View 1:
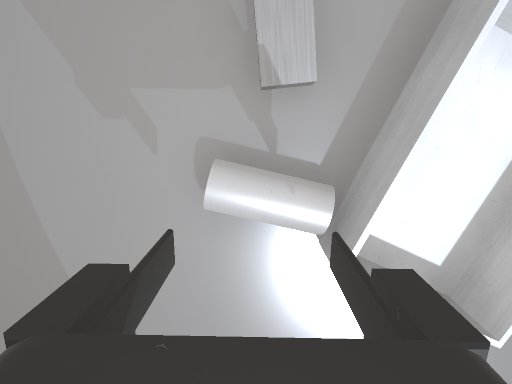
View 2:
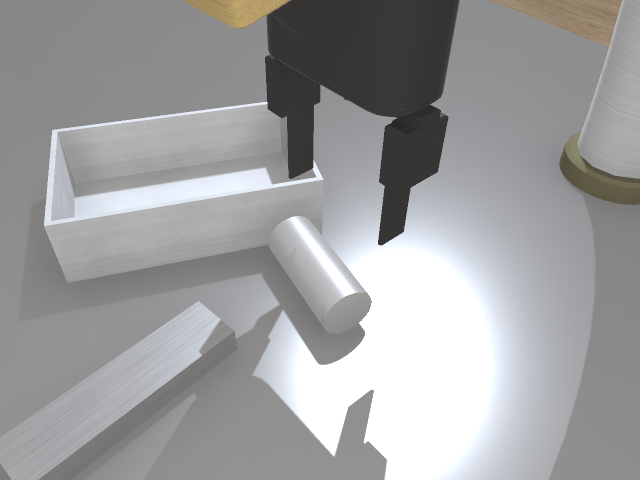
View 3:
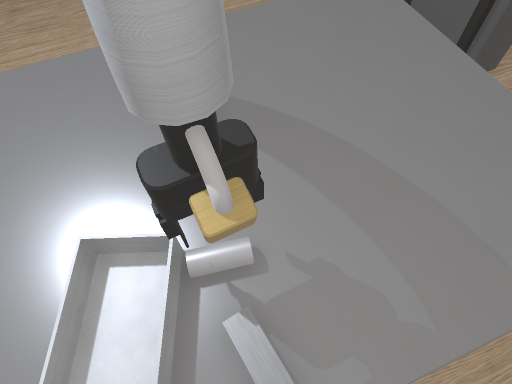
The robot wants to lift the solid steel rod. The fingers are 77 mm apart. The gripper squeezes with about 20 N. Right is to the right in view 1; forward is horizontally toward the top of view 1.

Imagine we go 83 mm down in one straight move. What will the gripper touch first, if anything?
The solid steel rod
